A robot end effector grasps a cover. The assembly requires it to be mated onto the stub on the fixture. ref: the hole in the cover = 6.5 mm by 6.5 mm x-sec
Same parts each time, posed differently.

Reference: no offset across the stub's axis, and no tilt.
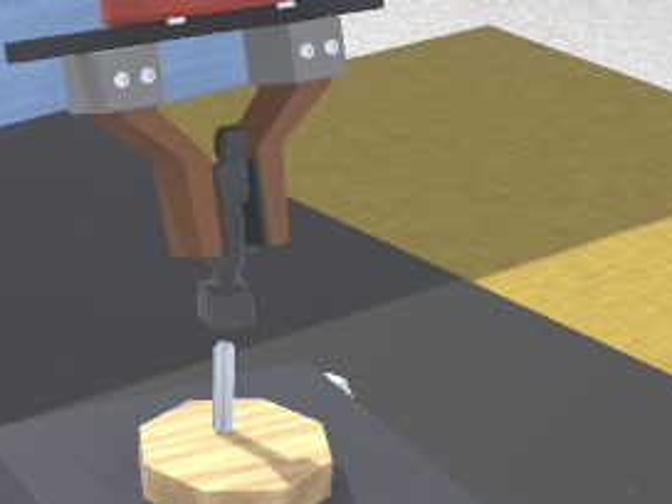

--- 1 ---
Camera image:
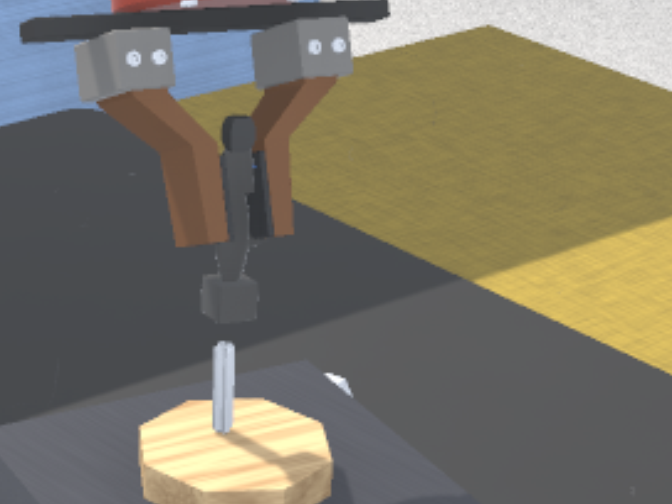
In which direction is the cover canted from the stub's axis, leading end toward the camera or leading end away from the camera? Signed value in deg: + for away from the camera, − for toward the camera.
-7
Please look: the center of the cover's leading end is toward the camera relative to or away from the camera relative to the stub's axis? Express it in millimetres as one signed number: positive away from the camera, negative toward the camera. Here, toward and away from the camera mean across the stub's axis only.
3
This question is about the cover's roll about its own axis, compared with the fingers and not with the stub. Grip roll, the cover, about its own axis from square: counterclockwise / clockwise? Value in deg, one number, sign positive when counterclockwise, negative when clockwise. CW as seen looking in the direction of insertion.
0
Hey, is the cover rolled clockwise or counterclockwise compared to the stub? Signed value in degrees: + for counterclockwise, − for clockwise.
0
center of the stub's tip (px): [224, 343]
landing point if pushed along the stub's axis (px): [227, 338]

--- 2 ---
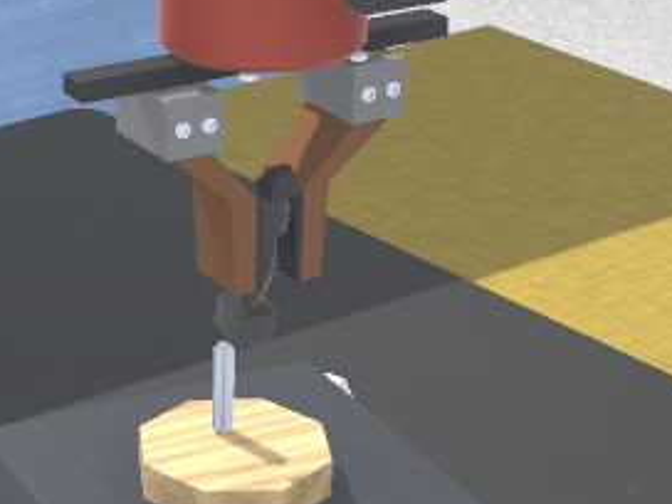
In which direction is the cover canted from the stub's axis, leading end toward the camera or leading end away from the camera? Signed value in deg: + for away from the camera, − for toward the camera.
16
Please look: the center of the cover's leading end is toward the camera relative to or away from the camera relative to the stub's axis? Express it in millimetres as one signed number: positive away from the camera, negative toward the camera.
-6
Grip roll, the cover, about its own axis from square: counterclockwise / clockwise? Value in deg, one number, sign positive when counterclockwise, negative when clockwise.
0
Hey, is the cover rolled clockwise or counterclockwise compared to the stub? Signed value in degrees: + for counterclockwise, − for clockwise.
3
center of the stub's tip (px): [224, 343]
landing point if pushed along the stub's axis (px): [240, 352]

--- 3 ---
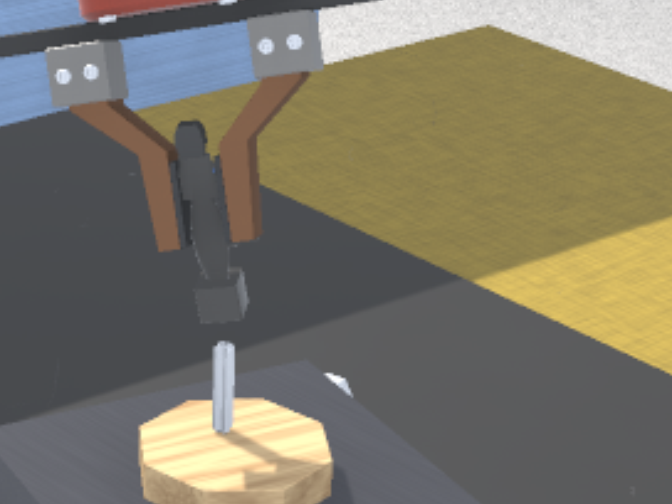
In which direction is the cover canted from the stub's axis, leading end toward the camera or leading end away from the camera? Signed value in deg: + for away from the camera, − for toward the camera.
0
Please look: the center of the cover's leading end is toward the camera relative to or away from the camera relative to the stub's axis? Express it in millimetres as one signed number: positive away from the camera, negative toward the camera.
1
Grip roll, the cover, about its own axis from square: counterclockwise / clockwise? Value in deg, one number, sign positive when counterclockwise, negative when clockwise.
-5
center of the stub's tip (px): [224, 343]
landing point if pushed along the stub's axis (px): [224, 341]

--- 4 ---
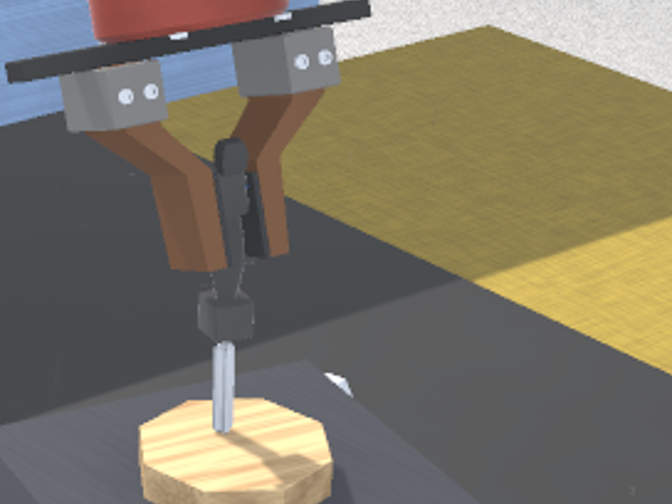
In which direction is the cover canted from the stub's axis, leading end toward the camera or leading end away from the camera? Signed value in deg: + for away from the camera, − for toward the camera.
0
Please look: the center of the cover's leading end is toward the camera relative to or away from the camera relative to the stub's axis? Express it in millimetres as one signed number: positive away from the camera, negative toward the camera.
0
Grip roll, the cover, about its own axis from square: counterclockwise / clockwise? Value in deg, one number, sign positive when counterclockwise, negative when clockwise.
-5
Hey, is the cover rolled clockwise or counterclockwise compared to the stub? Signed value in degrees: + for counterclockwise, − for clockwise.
0
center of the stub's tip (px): [224, 343]
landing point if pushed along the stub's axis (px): [225, 342]

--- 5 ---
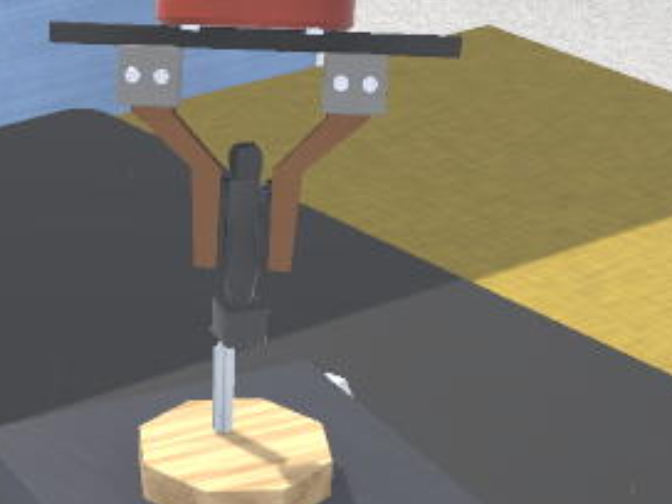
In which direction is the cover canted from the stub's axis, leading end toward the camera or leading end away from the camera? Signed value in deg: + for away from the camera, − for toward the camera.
0
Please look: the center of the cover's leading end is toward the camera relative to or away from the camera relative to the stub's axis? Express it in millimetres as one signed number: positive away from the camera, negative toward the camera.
-4
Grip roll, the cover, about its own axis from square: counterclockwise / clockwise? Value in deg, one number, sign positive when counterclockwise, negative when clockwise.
25
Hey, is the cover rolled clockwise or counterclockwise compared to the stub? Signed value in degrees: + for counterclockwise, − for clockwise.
-6
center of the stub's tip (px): [224, 343]
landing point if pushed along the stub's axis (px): [238, 349]

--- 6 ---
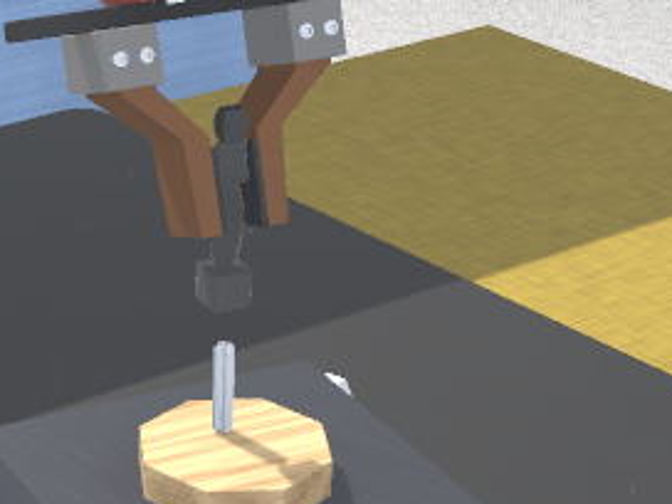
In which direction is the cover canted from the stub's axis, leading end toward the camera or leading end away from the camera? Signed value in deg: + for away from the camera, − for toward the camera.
-1
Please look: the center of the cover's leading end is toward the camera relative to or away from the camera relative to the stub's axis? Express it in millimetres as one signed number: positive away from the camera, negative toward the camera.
2
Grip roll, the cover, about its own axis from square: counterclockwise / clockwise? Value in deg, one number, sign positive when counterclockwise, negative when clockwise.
0
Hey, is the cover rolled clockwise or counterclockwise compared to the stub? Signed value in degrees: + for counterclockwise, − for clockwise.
0
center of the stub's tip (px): [224, 343]
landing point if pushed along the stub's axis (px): [221, 340]
